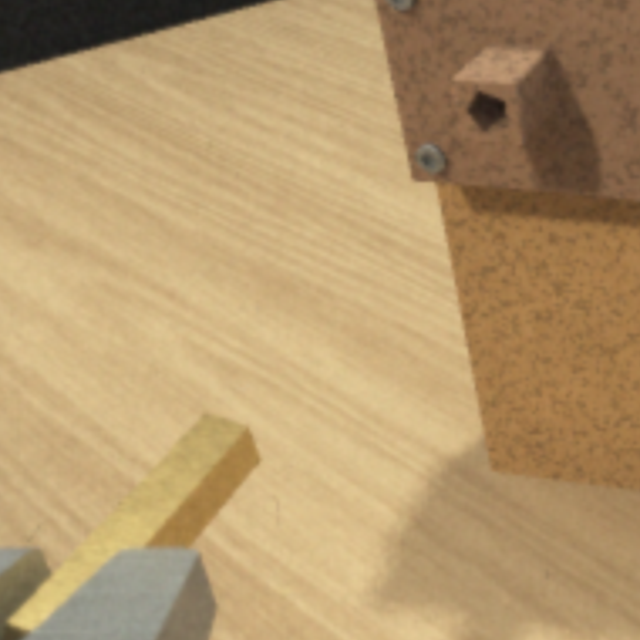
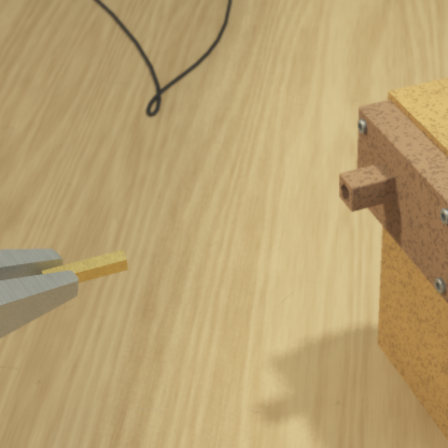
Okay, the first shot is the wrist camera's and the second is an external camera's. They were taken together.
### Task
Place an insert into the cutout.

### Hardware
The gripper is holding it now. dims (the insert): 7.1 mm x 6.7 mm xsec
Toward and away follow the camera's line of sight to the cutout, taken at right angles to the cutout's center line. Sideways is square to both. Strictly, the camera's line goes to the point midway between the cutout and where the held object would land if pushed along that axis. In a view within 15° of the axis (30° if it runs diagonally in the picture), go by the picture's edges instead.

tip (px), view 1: x=227, y=440
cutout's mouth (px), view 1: x=488, y=112
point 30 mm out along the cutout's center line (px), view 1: x=410, y=193
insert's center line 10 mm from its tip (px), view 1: x=169, y=506
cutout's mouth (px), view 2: x=345, y=192
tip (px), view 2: x=124, y=259
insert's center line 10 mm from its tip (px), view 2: x=96, y=267
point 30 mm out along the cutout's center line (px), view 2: x=269, y=212
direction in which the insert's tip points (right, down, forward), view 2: [0.91, -0.22, 0.35]
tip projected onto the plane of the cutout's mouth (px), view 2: x=351, y=200
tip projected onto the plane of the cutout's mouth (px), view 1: x=519, y=116
